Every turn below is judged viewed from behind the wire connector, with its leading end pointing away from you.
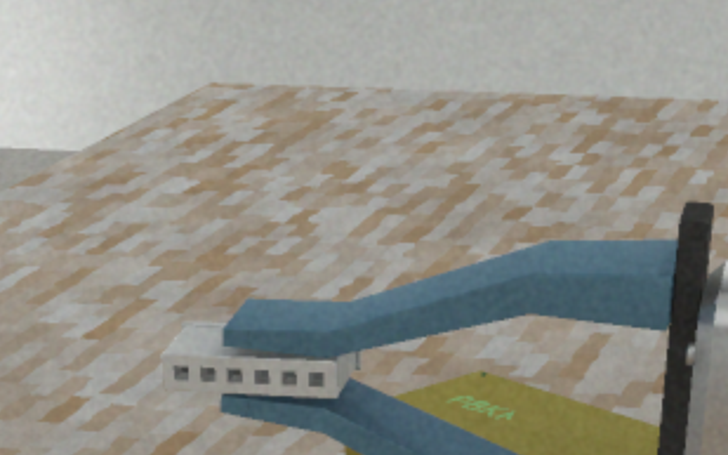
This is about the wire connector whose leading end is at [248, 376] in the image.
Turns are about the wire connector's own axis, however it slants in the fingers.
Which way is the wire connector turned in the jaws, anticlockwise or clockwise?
Clockwise
